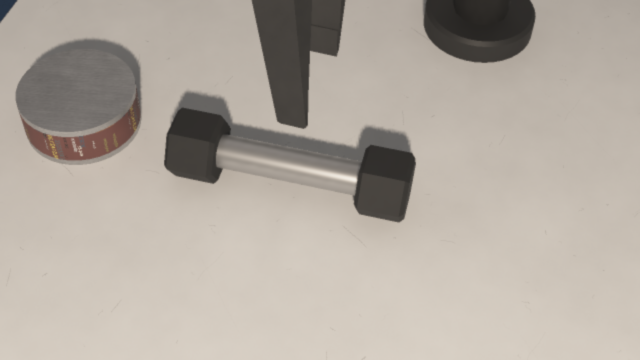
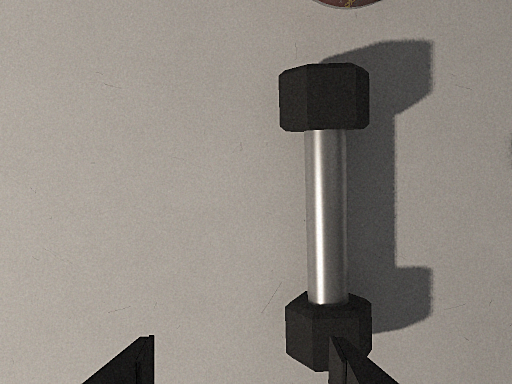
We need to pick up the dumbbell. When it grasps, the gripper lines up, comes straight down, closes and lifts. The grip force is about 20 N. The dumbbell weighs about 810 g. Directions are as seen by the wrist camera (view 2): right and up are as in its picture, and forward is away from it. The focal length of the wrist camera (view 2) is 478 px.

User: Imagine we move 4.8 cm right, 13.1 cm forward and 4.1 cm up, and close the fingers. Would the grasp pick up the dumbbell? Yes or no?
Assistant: Yes

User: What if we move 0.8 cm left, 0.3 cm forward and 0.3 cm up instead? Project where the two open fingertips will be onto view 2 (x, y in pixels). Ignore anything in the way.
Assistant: (131, 344) and (301, 345)

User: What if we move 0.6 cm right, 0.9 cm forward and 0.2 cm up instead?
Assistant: (179, 343) and (343, 343)
